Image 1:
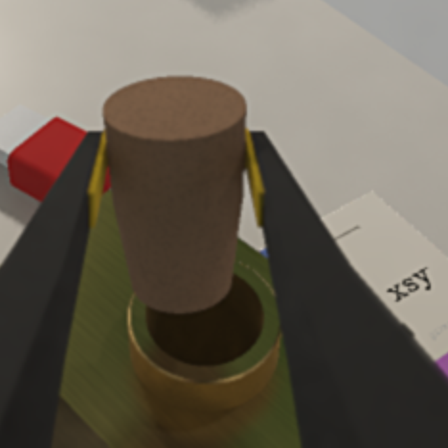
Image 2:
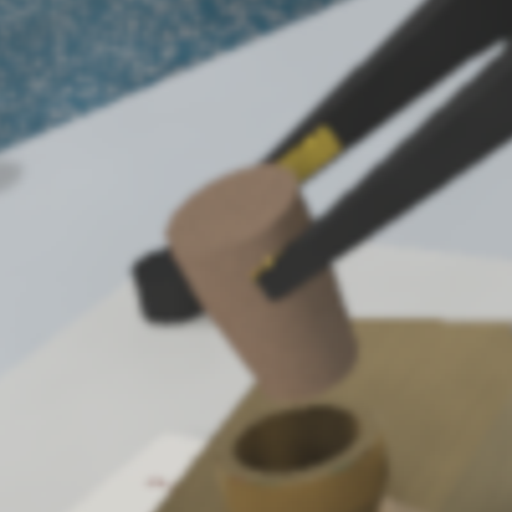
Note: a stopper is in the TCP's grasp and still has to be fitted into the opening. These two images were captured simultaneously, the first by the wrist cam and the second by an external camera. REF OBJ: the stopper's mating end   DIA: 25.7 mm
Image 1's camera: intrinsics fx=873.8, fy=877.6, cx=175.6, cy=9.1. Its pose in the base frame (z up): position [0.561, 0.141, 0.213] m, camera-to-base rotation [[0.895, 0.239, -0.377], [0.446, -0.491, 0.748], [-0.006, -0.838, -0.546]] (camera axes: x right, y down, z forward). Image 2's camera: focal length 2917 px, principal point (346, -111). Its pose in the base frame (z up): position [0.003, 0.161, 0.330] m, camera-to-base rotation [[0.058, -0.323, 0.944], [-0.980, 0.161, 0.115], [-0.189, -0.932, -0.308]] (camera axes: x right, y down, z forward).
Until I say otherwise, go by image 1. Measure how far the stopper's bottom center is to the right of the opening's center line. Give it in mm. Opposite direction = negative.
-5
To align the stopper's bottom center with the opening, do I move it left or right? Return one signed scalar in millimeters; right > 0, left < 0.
5
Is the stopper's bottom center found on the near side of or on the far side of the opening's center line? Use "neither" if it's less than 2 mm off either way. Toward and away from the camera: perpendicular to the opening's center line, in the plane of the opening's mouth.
Near side
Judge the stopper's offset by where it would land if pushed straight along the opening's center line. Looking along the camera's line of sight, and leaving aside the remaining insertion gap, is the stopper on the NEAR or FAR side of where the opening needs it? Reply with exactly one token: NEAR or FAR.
NEAR
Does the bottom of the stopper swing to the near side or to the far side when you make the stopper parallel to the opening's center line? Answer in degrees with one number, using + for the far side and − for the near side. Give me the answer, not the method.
13
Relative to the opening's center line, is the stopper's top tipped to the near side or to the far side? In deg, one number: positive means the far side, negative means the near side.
13
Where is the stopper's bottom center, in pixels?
(181, 279)
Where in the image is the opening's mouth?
(204, 313)
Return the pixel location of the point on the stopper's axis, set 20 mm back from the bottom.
(178, 194)
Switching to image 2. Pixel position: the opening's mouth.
(297, 438)
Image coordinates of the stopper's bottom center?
(310, 367)
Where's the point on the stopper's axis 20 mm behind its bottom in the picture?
(270, 287)
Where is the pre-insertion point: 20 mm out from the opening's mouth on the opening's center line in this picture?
(277, 348)
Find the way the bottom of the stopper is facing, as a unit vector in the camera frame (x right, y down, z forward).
[0.38, 0.83, 0.40]
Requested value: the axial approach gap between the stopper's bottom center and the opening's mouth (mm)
16
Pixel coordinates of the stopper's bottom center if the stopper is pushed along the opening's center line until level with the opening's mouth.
(326, 440)
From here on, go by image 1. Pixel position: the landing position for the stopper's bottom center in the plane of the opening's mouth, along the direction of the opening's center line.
(181, 330)
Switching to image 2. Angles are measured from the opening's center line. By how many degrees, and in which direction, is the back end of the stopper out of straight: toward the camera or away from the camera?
6°, toward the camera
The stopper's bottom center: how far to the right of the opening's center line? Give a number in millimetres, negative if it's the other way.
6
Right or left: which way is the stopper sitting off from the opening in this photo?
right
